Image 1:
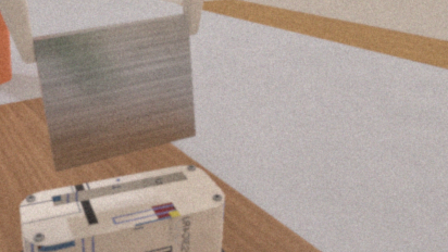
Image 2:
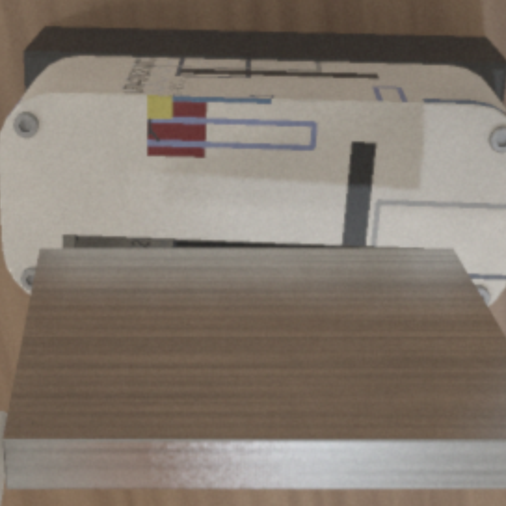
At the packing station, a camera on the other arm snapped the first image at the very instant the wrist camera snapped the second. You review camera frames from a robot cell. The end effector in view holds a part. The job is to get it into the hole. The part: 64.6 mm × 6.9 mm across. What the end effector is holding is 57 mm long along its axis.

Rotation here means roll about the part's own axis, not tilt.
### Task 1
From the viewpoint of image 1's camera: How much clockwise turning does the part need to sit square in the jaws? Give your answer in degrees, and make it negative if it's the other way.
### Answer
0
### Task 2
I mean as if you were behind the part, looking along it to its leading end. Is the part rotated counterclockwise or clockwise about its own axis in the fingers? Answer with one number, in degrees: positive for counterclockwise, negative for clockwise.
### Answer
0
